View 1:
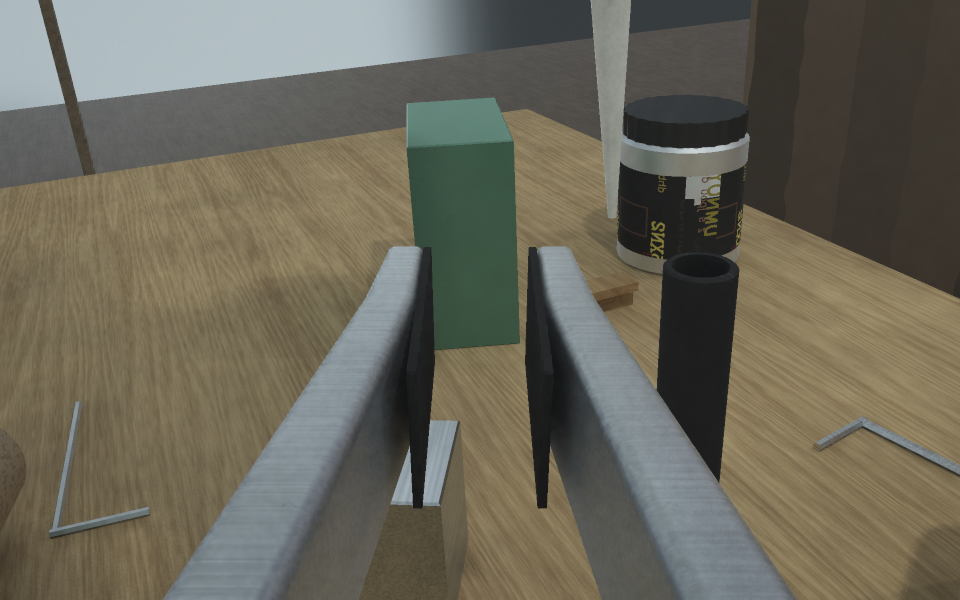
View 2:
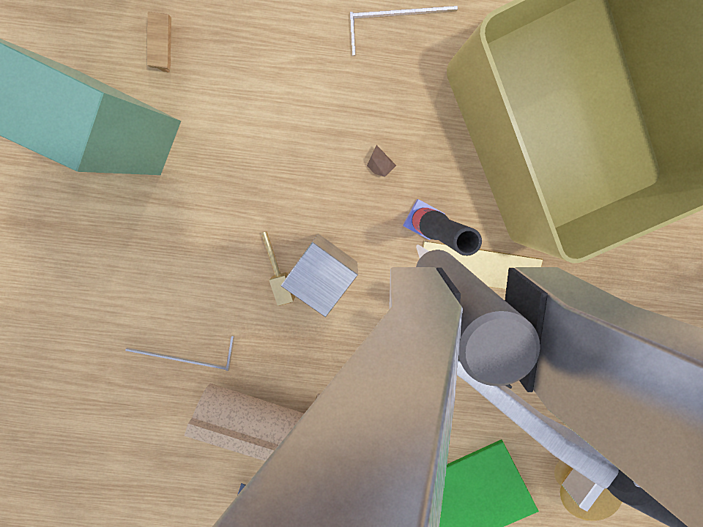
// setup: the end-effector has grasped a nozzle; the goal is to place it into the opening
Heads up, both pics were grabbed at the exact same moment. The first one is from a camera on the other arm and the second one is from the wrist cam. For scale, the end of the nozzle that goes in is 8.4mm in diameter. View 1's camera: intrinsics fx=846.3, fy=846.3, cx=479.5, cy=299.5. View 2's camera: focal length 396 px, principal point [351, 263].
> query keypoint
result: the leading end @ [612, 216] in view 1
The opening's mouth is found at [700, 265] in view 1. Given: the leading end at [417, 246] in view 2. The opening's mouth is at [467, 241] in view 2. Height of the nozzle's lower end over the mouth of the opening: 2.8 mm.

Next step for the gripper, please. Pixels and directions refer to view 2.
Swing the nozzle's rear end 2° right, pivoting on its leading end. Shift the nozzle 23.8 mm right and 1.7 mm up in the image. Then push it straight in.
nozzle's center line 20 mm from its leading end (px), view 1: [611, 118]
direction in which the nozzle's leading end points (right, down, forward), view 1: [0.07, 0.91, 0.40]
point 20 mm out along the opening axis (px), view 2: [481, 248]
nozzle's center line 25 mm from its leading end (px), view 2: [425, 256]
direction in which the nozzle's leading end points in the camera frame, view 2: [0.04, -0.20, 0.98]
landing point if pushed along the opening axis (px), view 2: [416, 245]
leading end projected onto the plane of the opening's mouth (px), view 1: [611, 230]
